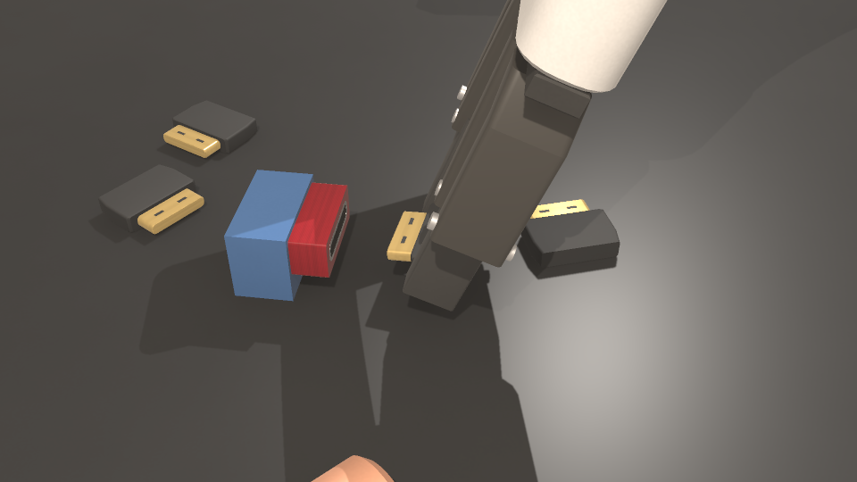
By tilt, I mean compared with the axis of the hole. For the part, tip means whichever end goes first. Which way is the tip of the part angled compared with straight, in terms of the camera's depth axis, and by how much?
Away from the camera, 7°
